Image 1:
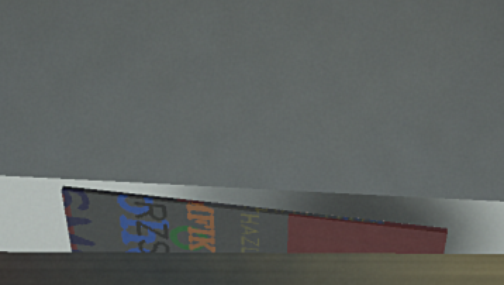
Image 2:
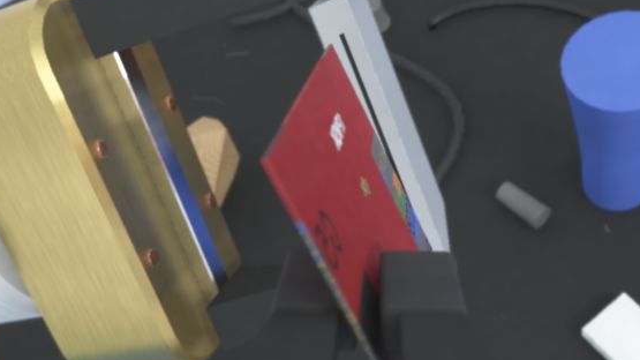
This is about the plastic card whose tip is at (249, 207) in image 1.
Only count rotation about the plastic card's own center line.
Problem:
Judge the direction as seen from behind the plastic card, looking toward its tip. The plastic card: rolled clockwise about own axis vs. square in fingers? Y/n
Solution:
no
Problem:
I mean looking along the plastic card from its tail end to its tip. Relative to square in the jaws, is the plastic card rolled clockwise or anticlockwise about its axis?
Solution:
anticlockwise
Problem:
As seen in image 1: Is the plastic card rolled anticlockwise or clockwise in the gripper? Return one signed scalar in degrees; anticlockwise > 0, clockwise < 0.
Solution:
-26.6
